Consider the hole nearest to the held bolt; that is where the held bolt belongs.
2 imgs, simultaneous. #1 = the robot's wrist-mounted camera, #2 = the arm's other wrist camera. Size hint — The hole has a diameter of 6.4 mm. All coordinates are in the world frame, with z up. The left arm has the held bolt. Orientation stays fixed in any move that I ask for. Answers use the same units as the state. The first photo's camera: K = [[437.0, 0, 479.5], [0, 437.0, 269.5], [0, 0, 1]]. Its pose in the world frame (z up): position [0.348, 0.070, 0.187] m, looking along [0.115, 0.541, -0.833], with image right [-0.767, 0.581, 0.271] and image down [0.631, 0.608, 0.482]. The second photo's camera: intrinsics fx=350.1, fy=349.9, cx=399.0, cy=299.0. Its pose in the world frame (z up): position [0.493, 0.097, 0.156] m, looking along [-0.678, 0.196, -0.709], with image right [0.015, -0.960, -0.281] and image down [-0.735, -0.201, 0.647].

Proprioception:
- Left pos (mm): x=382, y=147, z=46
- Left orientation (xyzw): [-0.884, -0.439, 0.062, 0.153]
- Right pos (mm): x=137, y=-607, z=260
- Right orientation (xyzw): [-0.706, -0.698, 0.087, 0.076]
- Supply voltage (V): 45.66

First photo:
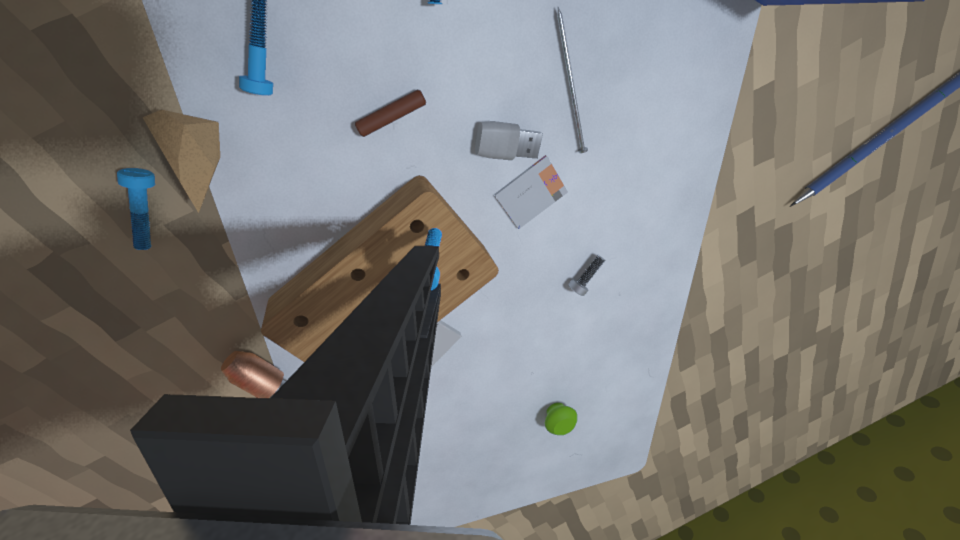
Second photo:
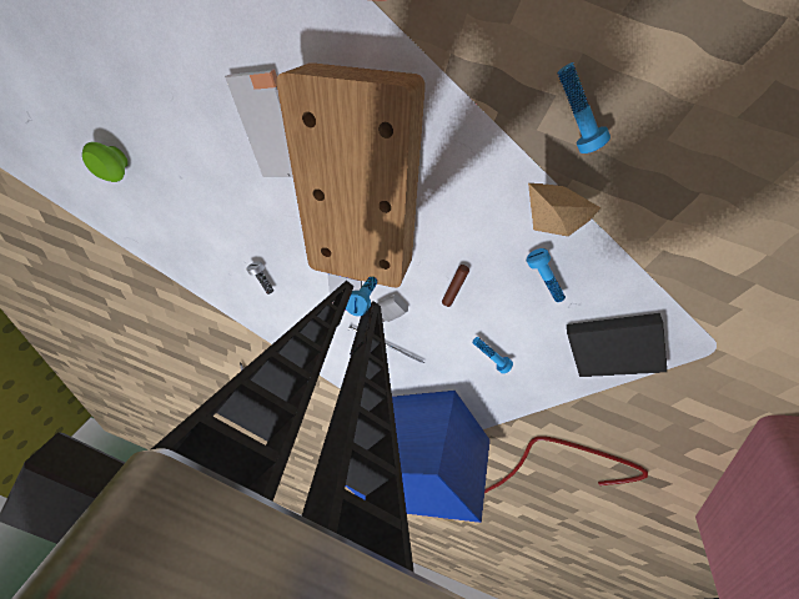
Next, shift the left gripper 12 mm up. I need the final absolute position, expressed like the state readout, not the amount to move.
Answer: x=382, y=147, z=58
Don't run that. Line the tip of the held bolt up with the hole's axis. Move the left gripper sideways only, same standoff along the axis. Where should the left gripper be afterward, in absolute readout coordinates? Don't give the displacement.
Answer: x=387, y=143, z=46
